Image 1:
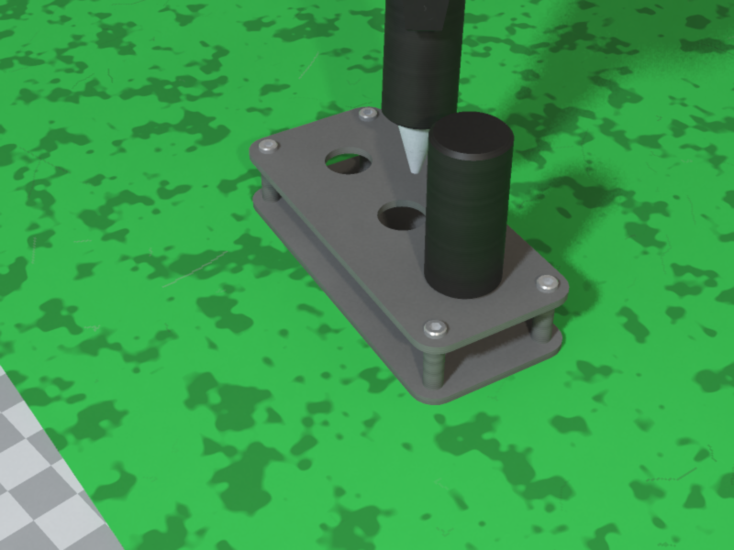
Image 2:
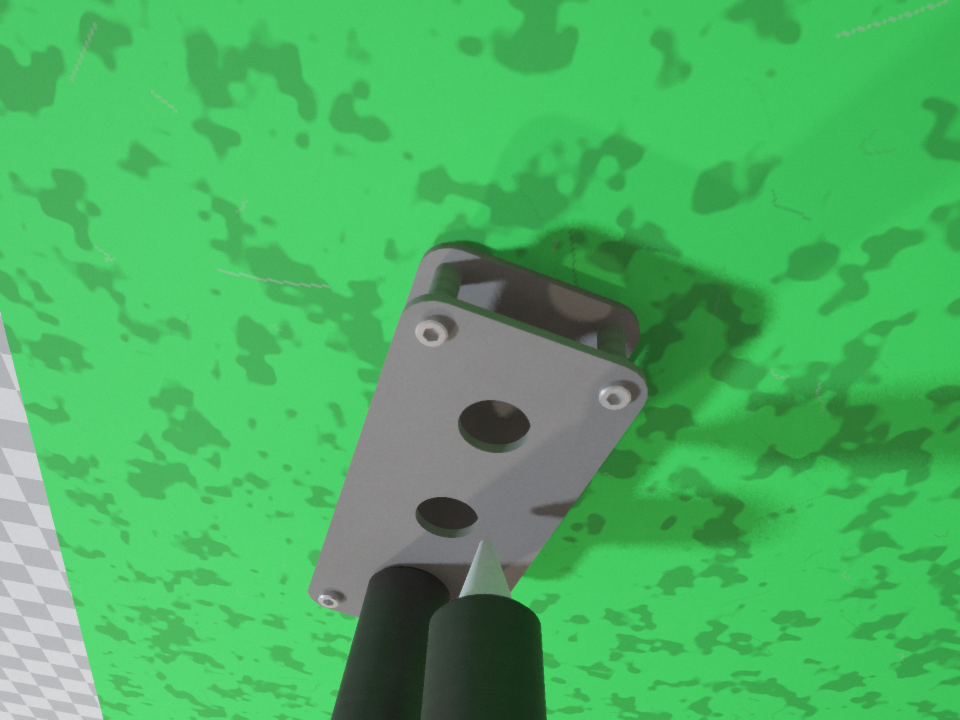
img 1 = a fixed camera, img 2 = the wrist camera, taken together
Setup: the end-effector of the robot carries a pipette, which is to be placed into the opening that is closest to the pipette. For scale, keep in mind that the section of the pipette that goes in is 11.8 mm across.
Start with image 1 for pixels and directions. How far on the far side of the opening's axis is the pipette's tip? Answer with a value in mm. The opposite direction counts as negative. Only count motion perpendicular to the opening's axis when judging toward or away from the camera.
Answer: 8.8
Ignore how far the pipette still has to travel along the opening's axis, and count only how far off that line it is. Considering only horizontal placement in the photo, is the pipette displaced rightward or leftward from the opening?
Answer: It's displaced rightward.
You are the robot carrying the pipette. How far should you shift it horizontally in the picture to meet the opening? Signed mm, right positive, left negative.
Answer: -3.0 mm
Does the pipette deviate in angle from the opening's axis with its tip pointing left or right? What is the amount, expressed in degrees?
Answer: left, 2°
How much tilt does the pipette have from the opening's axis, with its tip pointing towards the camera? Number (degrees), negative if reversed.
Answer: 6
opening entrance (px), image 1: (402, 215)
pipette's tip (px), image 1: (415, 171)
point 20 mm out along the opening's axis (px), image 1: (403, 149)
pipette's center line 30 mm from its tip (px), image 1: (421, 63)
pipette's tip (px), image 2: (486, 543)
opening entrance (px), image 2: (446, 518)
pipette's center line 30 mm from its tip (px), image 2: (484, 704)
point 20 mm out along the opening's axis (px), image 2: (429, 608)
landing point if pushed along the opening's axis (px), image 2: (490, 512)
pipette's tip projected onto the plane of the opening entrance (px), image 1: (414, 194)
